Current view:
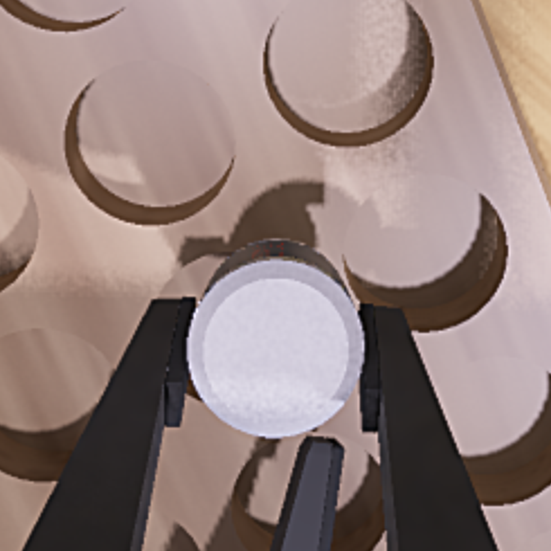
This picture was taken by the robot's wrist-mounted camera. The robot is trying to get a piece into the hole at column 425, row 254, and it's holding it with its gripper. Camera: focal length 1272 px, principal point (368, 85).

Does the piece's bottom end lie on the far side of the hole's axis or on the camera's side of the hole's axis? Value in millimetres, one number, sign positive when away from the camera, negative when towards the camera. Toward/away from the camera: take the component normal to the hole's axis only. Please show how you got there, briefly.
Leading end at (276, 310), hole at (425, 254)
Gap along the axis ≈ 12.9 mm
Pushed straight in, it lands at (277, 281)
Its miss has a component of 8.4 px away from the camera
Scale that way ≈ 6.04 px/mm
Offset = 8.4 / 6.04 = 1.4 mm
Final answer: 1.4
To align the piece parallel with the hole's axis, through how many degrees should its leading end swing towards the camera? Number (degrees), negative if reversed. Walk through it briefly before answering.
Leading end at (276, 310)
30 mm back along its center line: (276, 345)
If it were straight, that would be at (271, 397)
The difference has a component of 49.4 px towards the camera
At about 7.55 px/mm, that's 49.4 / 7.55 = 6.5 mm
Its back end leans asin(6.5 / 30) = 13° that way, so its leading end points away from the camera
Final answer: 13
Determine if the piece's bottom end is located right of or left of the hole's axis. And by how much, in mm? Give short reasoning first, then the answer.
Leading end at (276, 310), hole at (425, 254)
Gap along the axis ≈ 12.9 mm
Pushed straight in, it lands at (277, 281)
Its miss has a component of 150.1 px left
Scale that way ≈ 6.34 px/mm
Offset = 150.1 / 6.34 = 23.7 mm
Final answer: Left, 23.7 mm
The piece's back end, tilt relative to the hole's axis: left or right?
Right
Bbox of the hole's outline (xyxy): [343, 174, 507, 332]
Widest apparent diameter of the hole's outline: 166 px
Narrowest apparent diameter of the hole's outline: 157 px
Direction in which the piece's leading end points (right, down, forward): [-0.07, 0.03, 1.00]
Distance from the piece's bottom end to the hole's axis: 23.7 mm
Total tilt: 13 degrees
